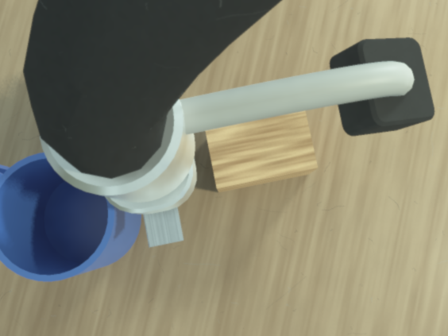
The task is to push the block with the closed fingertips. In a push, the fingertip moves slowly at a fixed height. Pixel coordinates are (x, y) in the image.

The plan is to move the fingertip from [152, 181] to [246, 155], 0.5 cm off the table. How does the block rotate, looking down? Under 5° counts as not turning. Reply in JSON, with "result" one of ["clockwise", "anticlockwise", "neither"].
{"result": "neither"}
